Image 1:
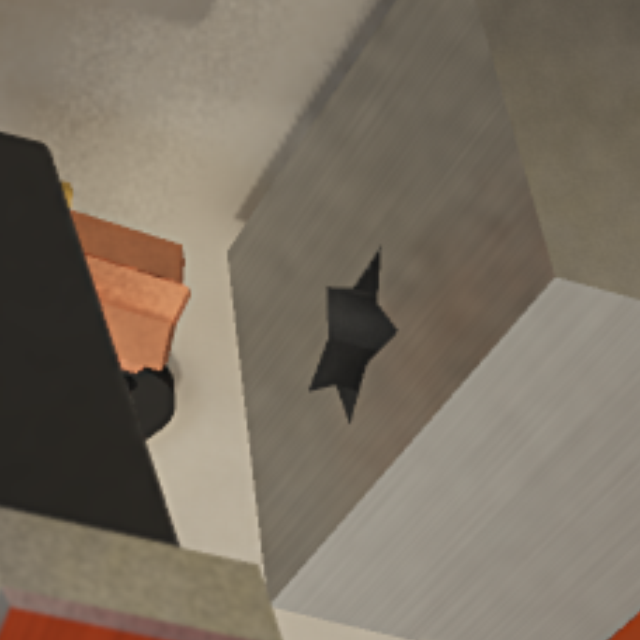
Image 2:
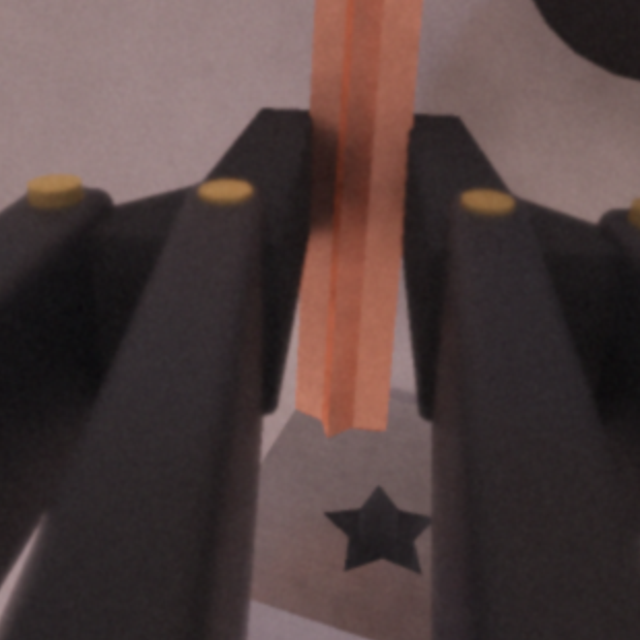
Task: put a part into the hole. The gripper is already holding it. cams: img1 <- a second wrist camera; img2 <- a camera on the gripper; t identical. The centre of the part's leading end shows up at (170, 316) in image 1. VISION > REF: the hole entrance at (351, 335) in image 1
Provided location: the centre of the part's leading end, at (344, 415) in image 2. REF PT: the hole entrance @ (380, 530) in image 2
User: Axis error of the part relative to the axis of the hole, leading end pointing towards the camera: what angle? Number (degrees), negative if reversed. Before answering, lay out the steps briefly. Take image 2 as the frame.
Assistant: Leading end at (344, 415)
50 mm back along its center line: (366, 97)
If it were straight, that would be at (367, 105)
The difference has a component of 9.5 px farther from the camera
At about 1.84 px/mm, that's 9.5 / 1.84 = 5.2 mm
Its back end leans asin(5.2 / 50) = 6° that way, so its leading end points closer to the camera
Final answer: +6
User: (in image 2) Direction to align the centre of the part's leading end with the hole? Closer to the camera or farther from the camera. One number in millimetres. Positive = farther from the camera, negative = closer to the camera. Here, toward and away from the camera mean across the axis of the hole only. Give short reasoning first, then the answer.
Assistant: Image 2: leading end at (344, 415), hole at (380, 530)
Image 1: leading end at (170, 316), hole at (351, 335)
Let g be the gap along the axis, d the offset away from image 2's camera, and s the offset to the right in image 2
s ≈ -7.2 mm
In image 2 it looks 15.5 mm out along the axis: 0.7 g + 0.71 d + 0.03 s = 15.5
In image 1 it looks 18.4 mm out along the axis: 0.9 g + 0.36 d - 0.22 s = 18.4
Solving: g = 16.2 mm, d = 6.1 mm
Final answer: -6.1
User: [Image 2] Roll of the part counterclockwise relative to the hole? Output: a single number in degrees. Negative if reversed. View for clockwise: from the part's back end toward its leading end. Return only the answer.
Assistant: +17
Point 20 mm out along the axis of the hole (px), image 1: (170, 288)
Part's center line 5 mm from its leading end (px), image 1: (125, 302)
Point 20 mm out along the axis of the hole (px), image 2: (391, 425)
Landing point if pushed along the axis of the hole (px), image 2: (338, 495)
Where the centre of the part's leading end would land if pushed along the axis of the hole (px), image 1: (308, 352)
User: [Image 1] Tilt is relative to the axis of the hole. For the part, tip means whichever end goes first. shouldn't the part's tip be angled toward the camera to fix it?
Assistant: no
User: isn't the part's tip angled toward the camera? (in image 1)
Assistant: yes
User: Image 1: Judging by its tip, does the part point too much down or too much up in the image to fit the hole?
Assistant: down
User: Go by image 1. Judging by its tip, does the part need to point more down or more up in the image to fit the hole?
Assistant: up
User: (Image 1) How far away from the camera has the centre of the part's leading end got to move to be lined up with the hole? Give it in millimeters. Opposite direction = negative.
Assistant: -9.1
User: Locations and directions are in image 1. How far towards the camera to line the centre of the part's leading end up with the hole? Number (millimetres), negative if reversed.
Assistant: +9.1
